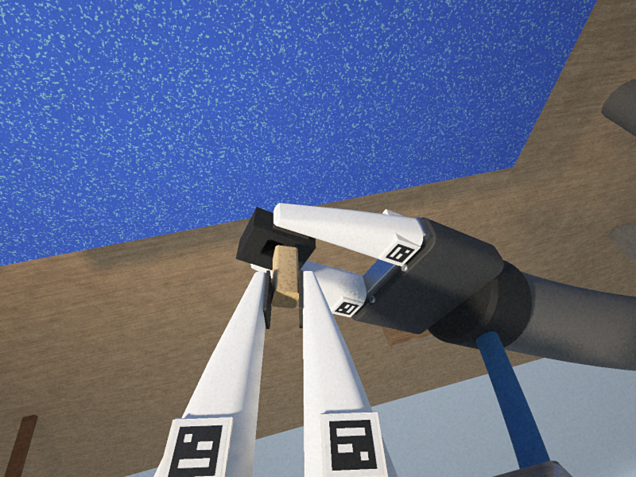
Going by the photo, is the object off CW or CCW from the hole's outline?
It's off 14° CCW.
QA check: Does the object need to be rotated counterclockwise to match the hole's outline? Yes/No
No
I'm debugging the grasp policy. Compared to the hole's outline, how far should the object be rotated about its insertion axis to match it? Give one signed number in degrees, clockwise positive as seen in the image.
14°
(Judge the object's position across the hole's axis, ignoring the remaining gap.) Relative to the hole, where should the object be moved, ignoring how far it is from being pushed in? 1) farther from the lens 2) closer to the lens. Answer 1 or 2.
1
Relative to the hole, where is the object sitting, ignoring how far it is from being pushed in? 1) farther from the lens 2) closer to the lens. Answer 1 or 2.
2
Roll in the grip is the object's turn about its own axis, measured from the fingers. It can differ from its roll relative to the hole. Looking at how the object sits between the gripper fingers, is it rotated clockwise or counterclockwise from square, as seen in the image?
Clockwise
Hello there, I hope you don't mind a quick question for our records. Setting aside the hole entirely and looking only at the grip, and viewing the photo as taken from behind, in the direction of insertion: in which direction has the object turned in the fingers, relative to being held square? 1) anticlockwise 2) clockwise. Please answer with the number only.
2
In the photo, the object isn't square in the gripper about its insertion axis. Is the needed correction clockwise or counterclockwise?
Counterclockwise
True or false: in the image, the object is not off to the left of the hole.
True
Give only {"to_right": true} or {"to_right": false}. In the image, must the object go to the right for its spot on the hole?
{"to_right": false}
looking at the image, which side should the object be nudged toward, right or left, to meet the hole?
left
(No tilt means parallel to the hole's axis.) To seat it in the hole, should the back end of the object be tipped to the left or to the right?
left
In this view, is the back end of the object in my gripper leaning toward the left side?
No
